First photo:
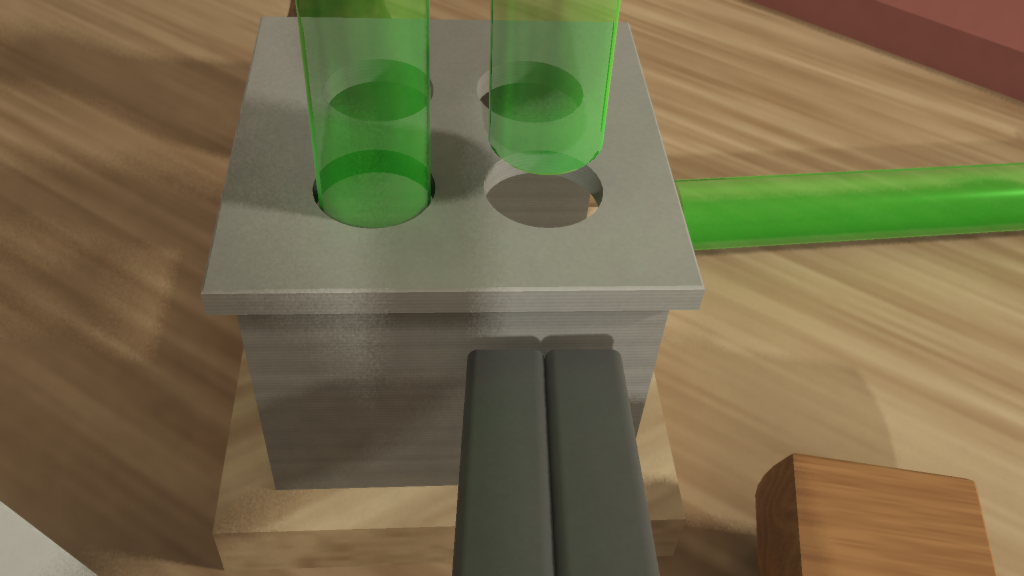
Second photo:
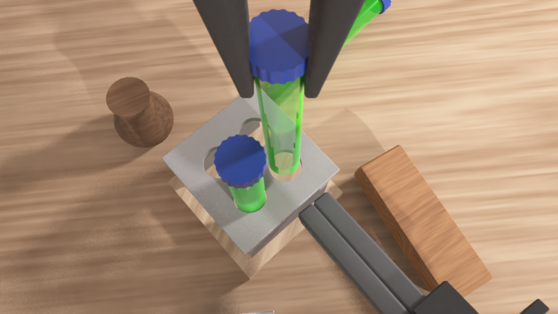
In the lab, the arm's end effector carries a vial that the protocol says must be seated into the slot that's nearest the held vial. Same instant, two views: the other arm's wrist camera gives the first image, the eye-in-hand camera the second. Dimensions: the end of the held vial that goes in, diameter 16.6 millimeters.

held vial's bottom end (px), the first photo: [545, 142]
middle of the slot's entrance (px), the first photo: [543, 187]
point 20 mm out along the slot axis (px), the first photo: [555, 73]
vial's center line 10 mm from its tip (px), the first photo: [549, 83]
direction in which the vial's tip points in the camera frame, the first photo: [-0.03, 0.70, 0.71]
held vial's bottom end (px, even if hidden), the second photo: [283, 160]
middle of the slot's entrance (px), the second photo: [285, 165]
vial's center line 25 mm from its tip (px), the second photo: [283, 144]
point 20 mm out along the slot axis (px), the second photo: [285, 153]
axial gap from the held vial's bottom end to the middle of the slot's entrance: 7.6 mm
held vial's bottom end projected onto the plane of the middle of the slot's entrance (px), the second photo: [283, 164]
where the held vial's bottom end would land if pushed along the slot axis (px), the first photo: [541, 183]
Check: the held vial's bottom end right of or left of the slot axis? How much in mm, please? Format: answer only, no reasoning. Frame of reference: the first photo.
0.4 mm left
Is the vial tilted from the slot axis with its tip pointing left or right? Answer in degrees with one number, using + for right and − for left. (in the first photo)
1.5
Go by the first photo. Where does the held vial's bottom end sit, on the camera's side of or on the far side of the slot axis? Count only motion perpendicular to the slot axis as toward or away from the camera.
far side
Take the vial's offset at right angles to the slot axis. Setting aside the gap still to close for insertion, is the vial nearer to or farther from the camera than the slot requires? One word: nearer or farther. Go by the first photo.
farther
